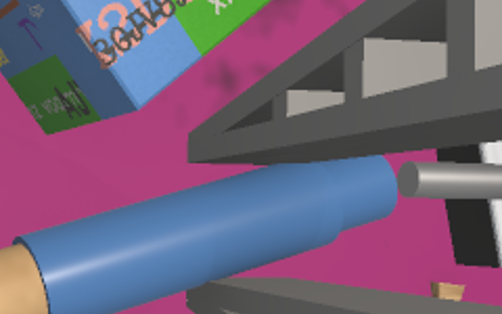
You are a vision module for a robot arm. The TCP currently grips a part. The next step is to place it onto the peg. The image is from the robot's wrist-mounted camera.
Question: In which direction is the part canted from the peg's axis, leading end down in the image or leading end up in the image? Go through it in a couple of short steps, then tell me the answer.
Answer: Leading end at (372, 182)
50 mm back along its center line: (25, 287)
If it were straight, that would be at (1, 175)
The difference has a component of 108.6 px down in the image
At about 8.39 px/mm, that's 108.6 / 8.39 = 12.9 mm
Its back end leans asin(12.9 / 50) = 15° that way, so its leading end points up in the image
Final answer: Up

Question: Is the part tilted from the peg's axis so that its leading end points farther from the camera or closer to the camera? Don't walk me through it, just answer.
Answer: Farther

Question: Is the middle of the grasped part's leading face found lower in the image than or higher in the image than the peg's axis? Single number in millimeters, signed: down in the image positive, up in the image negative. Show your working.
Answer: Leading end at (372, 182), peg at (407, 179)
Gap along the axis ≈ 7.6 mm
Pushed straight on, it lands at (423, 183)
Its miss has a component of 3.9 px down in the image
Scale that way ≈ 7.33 px/mm
Offset = 3.9 / 7.33 = 0.5 mm
Final answer: 0.5

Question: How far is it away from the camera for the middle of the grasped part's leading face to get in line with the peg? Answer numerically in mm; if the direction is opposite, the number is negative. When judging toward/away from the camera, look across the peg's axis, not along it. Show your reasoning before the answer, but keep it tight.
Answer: Leading end at (372, 182), peg at (407, 179)
Gap along the axis ≈ 7.6 mm
Pushed straight on, it lands at (423, 183)
Its miss has a component of 15.4 px closer to the camera
Scale that way ≈ 4.63 px/mm
Offset = 15.4 / 4.63 = 3.3 mm
Final answer: 3.3

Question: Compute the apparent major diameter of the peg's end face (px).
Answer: 36

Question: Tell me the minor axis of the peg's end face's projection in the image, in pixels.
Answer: 23

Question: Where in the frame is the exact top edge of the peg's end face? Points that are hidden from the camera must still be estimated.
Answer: (408, 161)

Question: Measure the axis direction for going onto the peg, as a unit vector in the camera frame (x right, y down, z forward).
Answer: [0.98, 0.01, 0.19]

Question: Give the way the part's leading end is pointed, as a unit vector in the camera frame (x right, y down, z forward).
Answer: [0.92, -0.25, 0.29]

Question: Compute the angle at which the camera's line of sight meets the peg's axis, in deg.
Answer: 55
